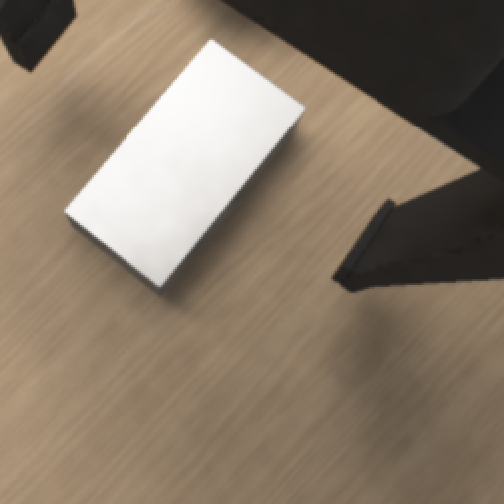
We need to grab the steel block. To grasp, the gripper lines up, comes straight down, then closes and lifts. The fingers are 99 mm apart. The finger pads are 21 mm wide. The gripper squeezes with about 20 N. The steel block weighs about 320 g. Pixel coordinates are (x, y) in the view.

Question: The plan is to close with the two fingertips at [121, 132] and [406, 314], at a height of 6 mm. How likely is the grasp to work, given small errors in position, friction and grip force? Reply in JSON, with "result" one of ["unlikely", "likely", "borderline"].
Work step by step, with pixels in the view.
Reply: Way in: clear.
The fingers overlap it by 12 mm from their tips.
Width at the pads: 34 mm
Once gripped, the pads press on it head-on.
Weight: about 320 g
Center of mass: [185, 168], 1 mm horizontally from the middle of where it's gripped
The pads can hold that.
Answer: {"result": "likely"}
